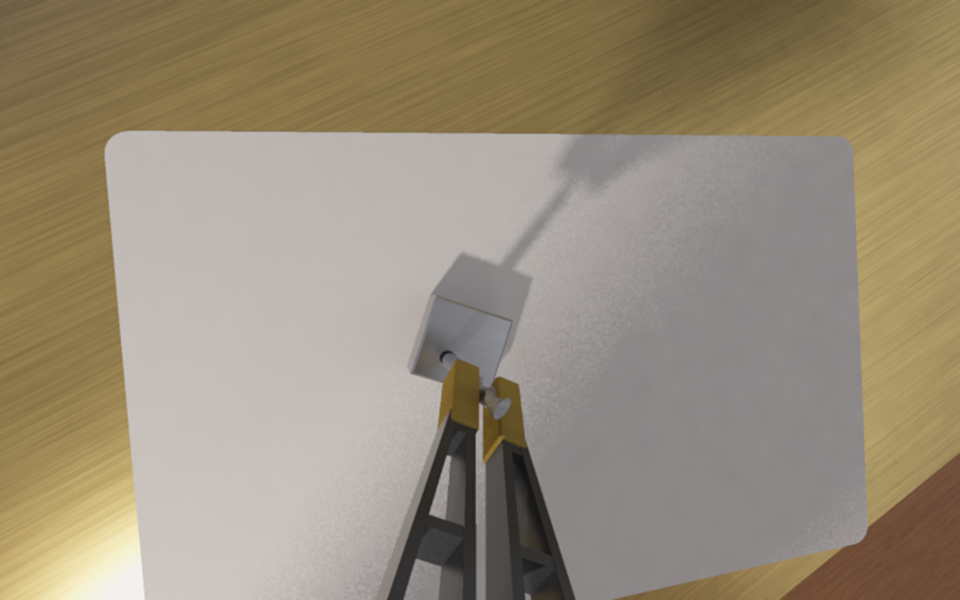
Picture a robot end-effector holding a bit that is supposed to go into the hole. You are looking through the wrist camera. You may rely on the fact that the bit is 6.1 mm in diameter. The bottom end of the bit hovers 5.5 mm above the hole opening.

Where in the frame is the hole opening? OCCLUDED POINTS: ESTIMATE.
(447, 358)

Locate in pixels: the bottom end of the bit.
(449, 360)

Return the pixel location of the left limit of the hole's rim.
(440, 358)

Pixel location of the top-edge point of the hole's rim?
(447, 350)

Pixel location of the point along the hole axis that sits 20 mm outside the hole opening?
(455, 365)

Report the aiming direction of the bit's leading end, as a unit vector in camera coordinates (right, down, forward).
[-0.22, -0.02, 0.98]
